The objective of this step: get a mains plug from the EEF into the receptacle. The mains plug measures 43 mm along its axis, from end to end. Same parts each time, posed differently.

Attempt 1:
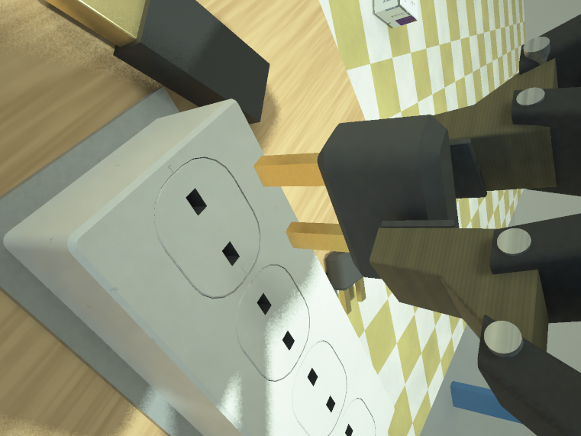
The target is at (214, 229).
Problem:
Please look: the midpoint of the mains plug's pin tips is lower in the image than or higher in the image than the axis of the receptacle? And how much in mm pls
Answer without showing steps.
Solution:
Higher, 6 mm
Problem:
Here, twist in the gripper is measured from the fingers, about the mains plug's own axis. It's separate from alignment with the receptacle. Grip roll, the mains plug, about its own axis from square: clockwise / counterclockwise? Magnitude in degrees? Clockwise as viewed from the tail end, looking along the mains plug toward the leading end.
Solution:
Clockwise, 12°
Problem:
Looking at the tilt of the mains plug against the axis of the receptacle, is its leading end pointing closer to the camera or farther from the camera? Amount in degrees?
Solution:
Closer, 6°
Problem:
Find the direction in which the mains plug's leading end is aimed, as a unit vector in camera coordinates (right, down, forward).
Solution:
[-0.86, -0.04, 0.51]

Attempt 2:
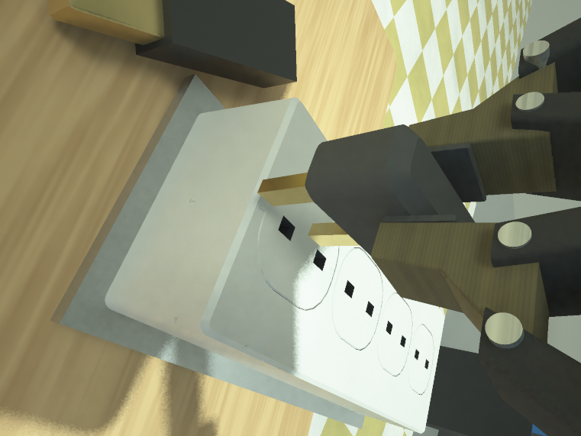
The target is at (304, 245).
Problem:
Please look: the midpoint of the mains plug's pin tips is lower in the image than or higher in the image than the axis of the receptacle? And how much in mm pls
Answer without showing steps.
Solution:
Higher, 9 mm
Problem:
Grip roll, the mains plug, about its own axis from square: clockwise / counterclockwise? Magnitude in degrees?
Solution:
Counterclockwise, 4°
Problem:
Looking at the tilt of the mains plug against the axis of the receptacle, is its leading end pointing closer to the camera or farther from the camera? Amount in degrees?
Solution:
Farther, 8°
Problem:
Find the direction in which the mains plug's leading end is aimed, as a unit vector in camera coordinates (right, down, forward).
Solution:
[-0.74, 0.03, 0.67]

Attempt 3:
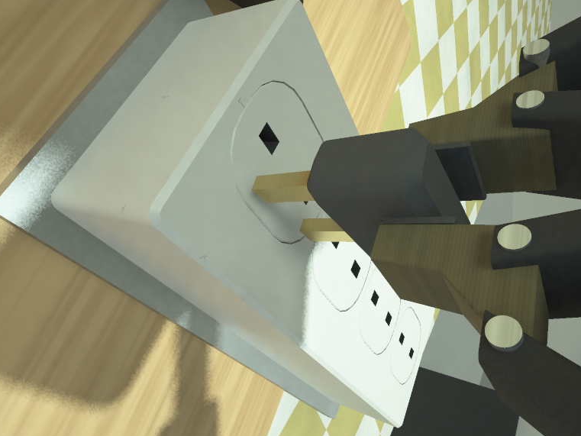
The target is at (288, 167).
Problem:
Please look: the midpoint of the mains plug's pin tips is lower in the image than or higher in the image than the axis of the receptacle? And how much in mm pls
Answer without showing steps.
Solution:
Lower, 12 mm
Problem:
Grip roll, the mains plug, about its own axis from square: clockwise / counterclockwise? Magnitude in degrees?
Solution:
Counterclockwise, 7°
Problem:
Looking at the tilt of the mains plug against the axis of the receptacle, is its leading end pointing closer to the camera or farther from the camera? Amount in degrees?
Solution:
Farther, 2°
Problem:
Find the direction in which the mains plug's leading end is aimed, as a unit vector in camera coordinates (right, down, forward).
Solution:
[-0.80, 0.00, 0.60]

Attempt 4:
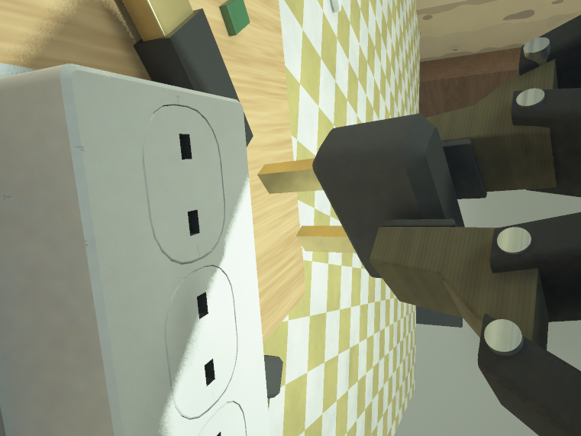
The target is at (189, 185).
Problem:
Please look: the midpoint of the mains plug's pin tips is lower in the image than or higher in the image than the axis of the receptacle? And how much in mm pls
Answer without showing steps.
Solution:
Lower, 8 mm
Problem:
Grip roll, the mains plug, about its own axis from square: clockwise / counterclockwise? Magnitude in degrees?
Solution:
Clockwise, 10°
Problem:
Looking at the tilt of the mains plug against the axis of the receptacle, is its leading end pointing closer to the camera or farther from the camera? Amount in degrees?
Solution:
Farther, 15°
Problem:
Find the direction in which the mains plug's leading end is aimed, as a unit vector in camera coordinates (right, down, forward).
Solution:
[-0.80, 0.00, 0.60]

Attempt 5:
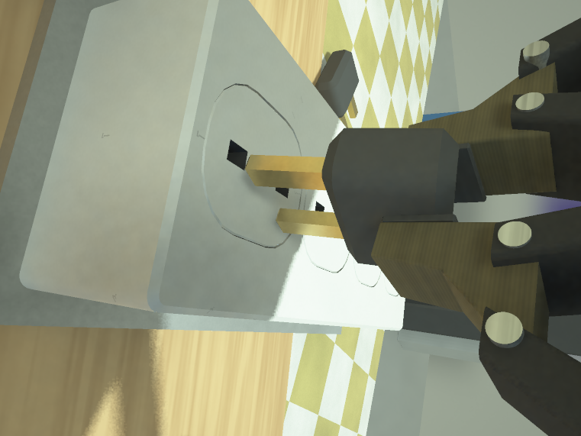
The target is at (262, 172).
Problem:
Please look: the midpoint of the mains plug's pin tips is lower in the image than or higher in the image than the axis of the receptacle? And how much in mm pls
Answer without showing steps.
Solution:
Lower, 6 mm
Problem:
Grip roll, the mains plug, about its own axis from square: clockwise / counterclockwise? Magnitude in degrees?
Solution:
Counterclockwise, 3°
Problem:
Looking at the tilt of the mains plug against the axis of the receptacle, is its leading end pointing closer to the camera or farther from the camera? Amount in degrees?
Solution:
Closer, 6°
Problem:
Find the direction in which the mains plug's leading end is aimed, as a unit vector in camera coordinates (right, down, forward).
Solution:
[-0.93, -0.09, 0.36]

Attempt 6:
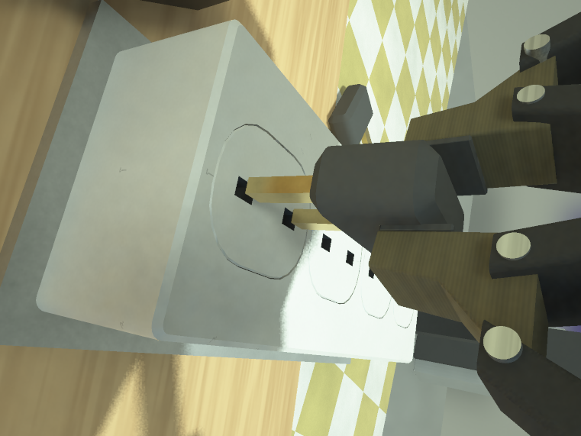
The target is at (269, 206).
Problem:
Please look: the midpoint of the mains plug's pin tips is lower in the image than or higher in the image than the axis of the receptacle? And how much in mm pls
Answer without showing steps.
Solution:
0 mm
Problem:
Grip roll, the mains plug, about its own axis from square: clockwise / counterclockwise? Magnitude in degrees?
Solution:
Counterclockwise, 17°
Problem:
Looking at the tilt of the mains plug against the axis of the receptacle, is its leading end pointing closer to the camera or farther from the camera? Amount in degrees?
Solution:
0°
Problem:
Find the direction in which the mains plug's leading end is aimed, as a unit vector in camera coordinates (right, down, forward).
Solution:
[-0.86, -0.04, 0.51]

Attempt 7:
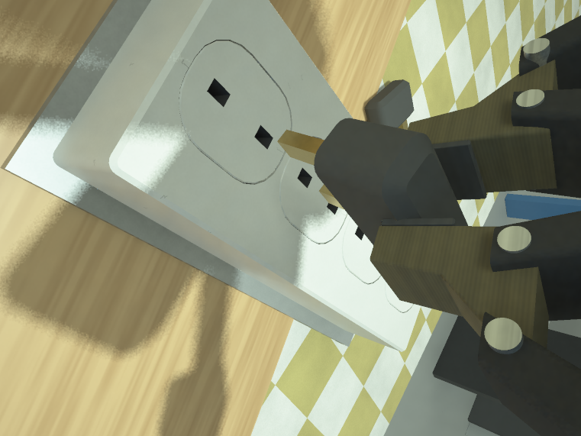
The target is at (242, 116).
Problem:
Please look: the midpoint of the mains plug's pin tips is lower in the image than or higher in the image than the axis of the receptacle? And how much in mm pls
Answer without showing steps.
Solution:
Lower, 15 mm
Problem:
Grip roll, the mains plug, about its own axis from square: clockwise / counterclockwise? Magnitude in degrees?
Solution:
Counterclockwise, 4°
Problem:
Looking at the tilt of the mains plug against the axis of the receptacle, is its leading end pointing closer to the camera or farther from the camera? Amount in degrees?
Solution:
Farther, 9°
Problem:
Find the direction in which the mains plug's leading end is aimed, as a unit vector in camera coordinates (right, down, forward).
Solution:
[-0.61, -0.34, 0.71]

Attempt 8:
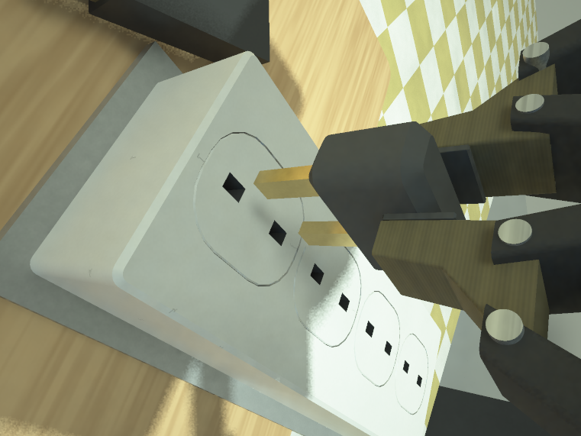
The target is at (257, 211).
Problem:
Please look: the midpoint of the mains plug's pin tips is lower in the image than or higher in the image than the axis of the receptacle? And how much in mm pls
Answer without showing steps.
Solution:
0 mm
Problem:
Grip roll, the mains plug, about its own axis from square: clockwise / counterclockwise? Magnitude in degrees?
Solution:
0°
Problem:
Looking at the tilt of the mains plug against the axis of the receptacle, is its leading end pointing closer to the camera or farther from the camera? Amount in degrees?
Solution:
0°
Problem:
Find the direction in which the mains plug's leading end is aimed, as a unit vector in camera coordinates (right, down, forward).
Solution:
[-0.80, 0.00, 0.60]
